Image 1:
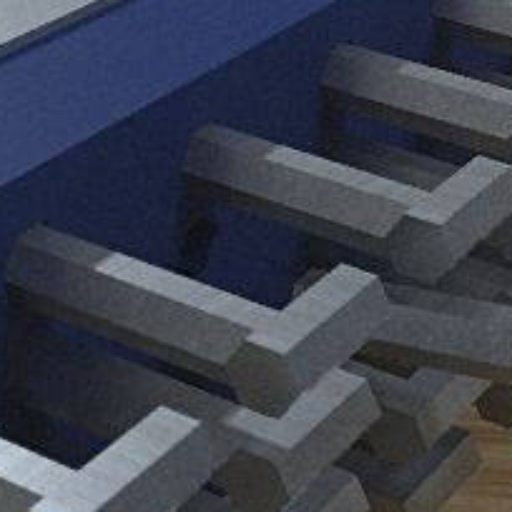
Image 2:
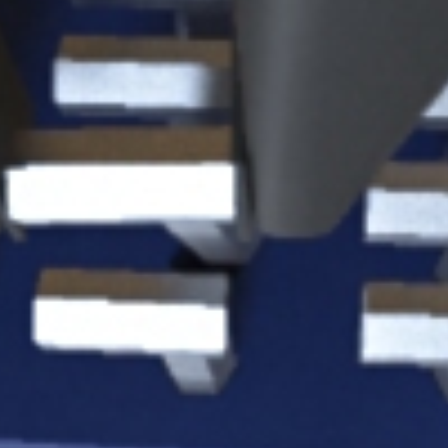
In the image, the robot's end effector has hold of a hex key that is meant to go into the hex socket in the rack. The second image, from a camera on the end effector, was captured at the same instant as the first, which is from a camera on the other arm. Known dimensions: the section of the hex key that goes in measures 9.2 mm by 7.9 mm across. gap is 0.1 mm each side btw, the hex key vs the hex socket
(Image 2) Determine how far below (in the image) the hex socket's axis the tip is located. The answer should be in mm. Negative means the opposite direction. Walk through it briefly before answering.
Tip at (229, 230), hex socket at (206, 260)
Gap along the axis ≈ 17.6 mm
Pushed straight in, it lands at (234, 262)
Its miss has a component of 1.7 px down in the image
Scale that way ≈ 7.42 px/mm
Offset = 1.7 / 7.42 = 0.2 mm
Final answer: 0.2
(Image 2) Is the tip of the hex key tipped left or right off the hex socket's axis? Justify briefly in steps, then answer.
Tip at (229, 230)
30 mm back along its center line: (201, 196)
If it were straight, that would be at (217, 158)
The difference has a component of 16.0 px left
At about 10.02 px/mm, that's 16.0 / 10.02 = 1.6 mm
Its back end leans asin(1.6 / 30) = 3° that way, so its tip points right
Final answer: right
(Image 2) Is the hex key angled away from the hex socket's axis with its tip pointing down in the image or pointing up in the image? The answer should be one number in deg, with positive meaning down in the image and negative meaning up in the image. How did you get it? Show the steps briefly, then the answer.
Tip at (229, 230)
30 mm back along its center line: (201, 196)
If it were straight, that would be at (217, 158)
The difference has a component of 36.8 px down in the image
At about 9.65 px/mm, that's 36.8 / 9.65 = 3.8 mm
Its back end leans asin(3.8 / 30) = 7° that way, so its tip points up in the image
Final answer: -7
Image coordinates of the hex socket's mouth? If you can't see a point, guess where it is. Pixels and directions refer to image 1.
(199, 251)
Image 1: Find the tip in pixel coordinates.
(300, 303)
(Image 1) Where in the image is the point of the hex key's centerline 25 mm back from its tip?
(488, 340)
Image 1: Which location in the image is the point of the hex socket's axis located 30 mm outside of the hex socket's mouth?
(402, 323)
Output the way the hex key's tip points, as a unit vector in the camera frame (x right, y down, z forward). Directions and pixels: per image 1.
[-0.88, -0.18, 0.45]
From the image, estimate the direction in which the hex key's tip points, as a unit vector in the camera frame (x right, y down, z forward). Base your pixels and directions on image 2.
[0.05, 0.15, 0.99]
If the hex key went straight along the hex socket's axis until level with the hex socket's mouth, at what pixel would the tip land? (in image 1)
(183, 261)
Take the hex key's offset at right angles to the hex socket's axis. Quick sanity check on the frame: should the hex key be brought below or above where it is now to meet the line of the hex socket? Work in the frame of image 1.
Above
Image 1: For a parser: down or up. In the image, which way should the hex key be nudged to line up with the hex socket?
up
